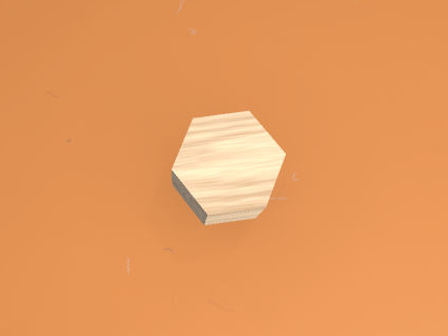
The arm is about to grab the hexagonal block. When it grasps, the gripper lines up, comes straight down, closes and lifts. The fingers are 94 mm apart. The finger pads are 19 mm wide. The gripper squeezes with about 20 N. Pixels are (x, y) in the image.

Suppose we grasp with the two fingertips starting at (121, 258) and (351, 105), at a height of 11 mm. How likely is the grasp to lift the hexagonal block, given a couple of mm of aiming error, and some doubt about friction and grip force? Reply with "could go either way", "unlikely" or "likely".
likely
